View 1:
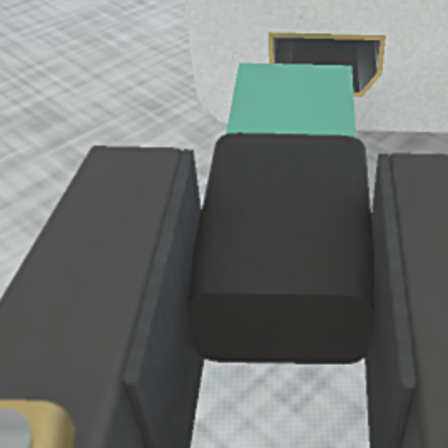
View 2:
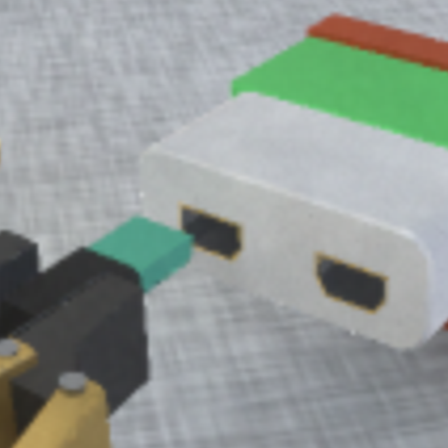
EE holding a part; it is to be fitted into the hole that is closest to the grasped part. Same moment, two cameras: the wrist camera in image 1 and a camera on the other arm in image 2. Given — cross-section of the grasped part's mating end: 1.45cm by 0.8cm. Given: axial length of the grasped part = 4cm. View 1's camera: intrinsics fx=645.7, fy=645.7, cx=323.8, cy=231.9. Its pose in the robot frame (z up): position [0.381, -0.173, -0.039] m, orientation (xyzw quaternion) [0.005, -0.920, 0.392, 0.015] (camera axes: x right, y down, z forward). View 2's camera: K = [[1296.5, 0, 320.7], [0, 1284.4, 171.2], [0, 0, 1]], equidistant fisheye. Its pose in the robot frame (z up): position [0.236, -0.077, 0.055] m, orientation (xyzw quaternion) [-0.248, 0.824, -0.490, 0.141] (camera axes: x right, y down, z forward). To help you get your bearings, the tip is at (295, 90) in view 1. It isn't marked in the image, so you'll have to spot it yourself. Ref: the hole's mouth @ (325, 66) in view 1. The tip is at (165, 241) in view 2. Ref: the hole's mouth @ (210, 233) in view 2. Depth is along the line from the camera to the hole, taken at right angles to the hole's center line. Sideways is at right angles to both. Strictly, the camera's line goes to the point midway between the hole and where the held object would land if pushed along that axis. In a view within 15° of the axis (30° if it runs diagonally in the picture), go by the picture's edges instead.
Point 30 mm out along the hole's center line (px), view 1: (327, 201)
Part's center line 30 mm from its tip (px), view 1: (286, 251)
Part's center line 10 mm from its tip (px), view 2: (134, 262)
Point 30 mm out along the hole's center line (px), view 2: (116, 300)
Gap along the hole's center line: 9.6 mm
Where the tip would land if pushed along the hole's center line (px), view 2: (194, 221)
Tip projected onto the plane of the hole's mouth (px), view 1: (297, 54)
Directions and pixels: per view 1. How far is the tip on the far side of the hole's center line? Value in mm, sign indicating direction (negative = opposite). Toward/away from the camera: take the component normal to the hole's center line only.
-1.7
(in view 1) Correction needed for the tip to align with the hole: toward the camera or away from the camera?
Away
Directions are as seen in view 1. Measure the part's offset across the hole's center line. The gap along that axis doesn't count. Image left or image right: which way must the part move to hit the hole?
Image right
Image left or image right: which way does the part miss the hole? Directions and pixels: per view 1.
Image left
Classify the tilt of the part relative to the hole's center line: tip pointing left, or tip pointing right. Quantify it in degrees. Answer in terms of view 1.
Right, 0.1°
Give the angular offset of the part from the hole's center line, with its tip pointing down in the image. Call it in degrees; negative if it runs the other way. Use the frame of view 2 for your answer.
0.1
